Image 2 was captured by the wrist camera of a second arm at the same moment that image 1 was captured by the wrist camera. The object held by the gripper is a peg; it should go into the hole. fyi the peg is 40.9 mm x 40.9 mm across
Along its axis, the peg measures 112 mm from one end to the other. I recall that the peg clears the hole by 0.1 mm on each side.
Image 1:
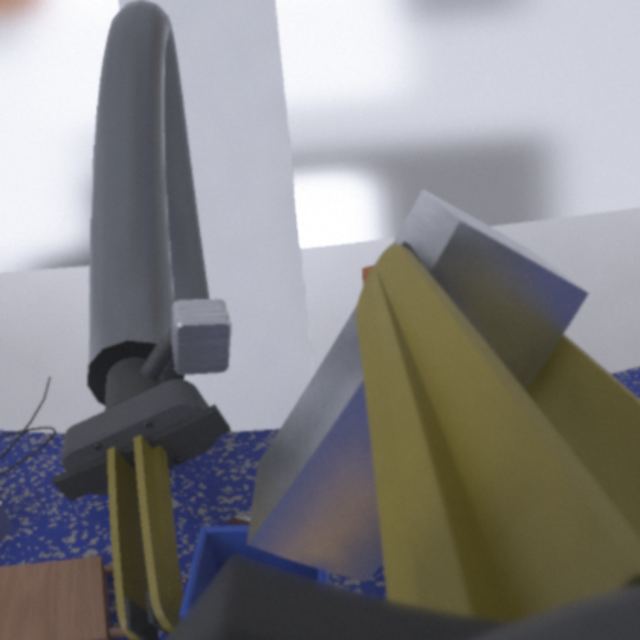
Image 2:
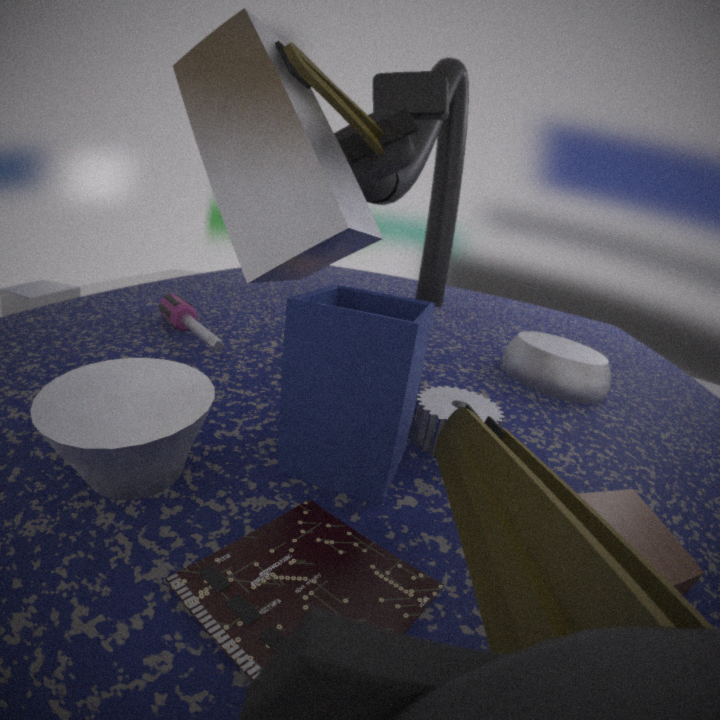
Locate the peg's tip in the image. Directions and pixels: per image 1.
[308, 521]
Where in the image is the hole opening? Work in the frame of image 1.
[257, 566]
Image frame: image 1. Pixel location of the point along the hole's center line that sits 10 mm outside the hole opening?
[252, 547]
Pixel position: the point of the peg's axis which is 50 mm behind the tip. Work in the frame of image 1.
[387, 415]
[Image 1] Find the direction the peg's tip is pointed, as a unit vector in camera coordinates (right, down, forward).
[-0.46, 0.87, 0.18]
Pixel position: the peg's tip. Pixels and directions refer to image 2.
[320, 258]
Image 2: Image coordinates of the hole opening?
[369, 300]
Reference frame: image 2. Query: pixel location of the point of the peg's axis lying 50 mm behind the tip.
[274, 149]
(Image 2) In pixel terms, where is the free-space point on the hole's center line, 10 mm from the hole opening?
[372, 274]
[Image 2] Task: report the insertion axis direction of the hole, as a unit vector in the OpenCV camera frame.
[-0.13, 0.93, 0.34]
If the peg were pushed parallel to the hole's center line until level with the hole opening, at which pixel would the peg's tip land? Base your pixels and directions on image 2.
[316, 294]
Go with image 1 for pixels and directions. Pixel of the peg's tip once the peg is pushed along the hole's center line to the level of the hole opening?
[311, 548]
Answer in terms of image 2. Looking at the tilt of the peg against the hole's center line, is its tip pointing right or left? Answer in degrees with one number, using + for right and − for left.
+30
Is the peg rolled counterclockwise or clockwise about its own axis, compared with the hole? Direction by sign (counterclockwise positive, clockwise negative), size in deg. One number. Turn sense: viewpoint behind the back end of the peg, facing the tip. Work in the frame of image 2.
0
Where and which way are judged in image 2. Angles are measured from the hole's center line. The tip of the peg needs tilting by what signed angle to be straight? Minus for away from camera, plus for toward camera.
-16°
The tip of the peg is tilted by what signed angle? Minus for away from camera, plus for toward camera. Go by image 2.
+16°
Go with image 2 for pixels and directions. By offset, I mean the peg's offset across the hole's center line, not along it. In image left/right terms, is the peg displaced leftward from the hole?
Yes
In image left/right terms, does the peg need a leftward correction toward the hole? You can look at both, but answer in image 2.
No
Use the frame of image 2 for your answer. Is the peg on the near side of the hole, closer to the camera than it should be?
Yes
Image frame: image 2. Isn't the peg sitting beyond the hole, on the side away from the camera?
No
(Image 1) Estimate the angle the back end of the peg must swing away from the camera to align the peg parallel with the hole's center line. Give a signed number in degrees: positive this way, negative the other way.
+10
